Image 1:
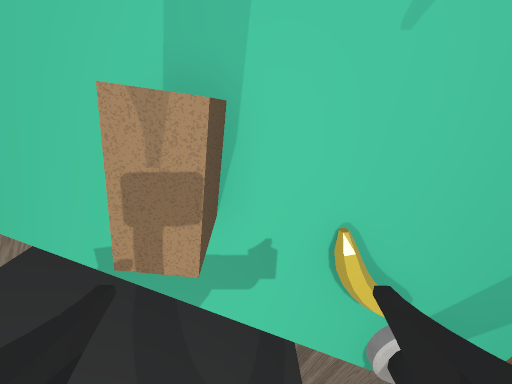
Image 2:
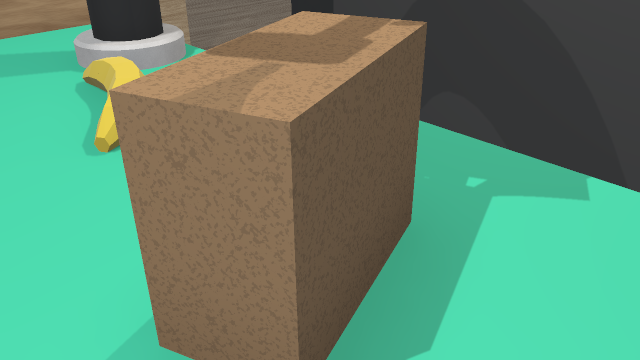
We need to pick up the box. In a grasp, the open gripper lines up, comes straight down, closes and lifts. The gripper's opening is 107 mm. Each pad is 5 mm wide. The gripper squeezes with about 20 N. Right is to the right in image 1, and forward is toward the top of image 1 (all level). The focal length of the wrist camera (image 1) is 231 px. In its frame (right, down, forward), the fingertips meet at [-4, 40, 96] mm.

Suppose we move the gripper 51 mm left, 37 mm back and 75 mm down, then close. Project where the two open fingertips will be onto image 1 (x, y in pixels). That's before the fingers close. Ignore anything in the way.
[110, 255] and [251, 256]

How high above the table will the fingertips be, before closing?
52 mm

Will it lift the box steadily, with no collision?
No.
